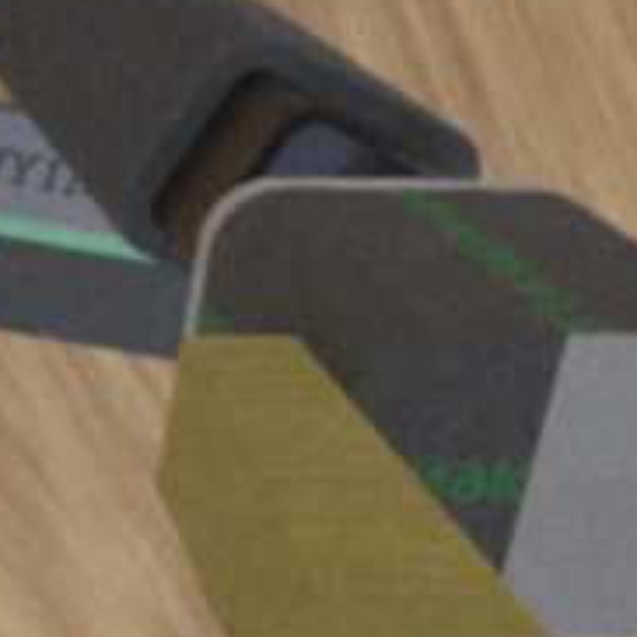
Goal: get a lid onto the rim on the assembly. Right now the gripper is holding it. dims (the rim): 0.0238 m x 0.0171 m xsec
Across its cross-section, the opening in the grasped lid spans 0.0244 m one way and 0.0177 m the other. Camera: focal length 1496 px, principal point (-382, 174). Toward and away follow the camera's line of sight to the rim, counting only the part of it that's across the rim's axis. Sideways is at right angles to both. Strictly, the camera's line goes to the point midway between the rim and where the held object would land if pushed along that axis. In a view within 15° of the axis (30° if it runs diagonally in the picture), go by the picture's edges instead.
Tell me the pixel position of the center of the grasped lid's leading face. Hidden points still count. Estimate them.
(370, 309)
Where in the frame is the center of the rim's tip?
(352, 242)
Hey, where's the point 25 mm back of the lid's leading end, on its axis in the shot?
(558, 489)
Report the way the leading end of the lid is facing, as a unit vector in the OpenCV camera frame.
[0.00, -0.37, 0.93]
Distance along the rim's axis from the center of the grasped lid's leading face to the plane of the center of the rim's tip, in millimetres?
10.9 mm
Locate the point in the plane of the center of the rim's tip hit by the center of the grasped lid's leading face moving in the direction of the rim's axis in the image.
(309, 250)
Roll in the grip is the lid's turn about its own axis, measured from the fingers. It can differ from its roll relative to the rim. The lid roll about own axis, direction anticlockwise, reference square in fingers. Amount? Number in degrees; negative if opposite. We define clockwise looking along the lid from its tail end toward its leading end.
0
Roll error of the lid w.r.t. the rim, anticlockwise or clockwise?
Anticlockwise
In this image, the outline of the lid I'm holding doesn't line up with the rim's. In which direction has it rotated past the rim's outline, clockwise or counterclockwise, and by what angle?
Counterclockwise, 26°.
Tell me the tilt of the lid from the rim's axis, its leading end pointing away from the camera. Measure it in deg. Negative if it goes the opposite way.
1
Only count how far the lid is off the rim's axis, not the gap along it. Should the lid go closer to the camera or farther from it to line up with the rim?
Farther
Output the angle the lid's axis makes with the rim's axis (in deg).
1°
